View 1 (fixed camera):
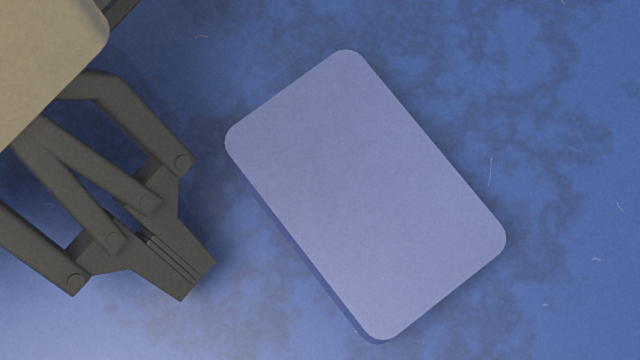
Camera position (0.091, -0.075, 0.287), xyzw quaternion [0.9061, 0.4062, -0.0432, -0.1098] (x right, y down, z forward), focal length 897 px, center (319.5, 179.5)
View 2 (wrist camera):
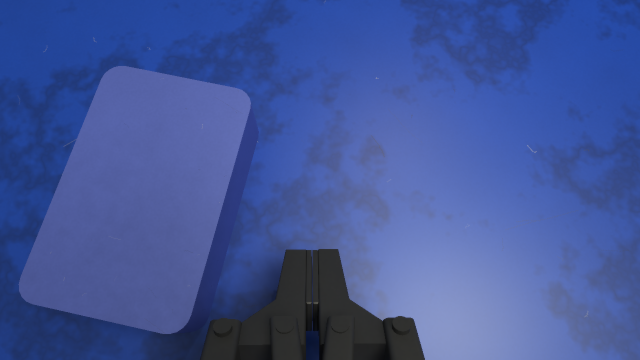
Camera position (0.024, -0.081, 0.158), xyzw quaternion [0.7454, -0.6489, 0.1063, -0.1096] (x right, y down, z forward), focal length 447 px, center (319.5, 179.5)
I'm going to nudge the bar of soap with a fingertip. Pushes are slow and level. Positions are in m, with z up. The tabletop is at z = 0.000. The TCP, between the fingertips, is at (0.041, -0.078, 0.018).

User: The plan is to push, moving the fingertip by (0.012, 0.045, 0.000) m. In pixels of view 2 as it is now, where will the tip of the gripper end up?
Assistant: (177, 206)

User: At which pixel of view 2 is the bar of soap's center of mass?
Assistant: (155, 197)

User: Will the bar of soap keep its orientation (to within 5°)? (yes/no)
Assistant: yes
